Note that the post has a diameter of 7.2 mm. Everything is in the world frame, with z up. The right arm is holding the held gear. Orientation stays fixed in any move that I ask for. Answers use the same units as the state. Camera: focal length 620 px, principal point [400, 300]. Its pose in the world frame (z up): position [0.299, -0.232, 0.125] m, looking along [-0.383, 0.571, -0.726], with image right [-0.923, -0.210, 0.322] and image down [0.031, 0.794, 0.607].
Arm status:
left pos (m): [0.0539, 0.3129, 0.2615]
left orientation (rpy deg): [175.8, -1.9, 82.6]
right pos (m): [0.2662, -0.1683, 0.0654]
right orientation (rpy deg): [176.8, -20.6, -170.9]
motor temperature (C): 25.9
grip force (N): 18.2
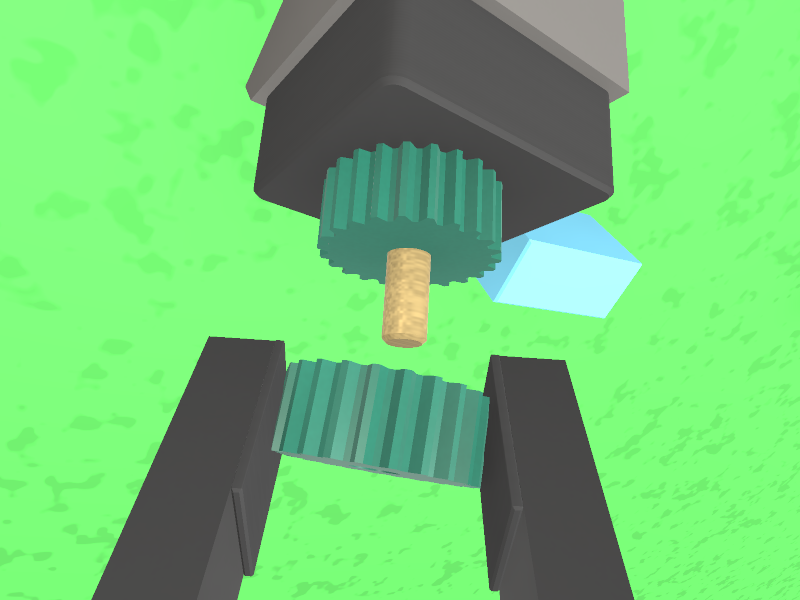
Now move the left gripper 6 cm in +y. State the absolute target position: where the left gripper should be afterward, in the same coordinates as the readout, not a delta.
[0.0539, 0.3729, 0.2615]

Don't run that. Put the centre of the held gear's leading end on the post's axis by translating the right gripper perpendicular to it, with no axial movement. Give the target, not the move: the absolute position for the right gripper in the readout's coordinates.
[0.2633, -0.1657, 0.0642]
